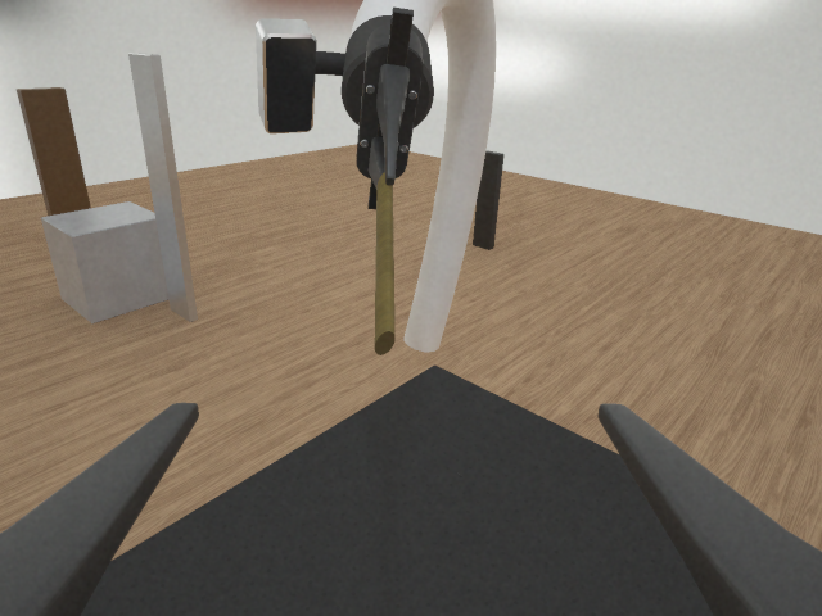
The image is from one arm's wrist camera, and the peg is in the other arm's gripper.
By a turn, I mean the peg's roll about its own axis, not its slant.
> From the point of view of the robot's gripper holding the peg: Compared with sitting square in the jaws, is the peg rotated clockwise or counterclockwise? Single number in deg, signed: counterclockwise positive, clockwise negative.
7

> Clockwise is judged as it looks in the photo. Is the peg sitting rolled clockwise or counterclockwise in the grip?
Clockwise

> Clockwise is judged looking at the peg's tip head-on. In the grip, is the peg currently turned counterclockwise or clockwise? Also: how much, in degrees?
7 degrees clockwise
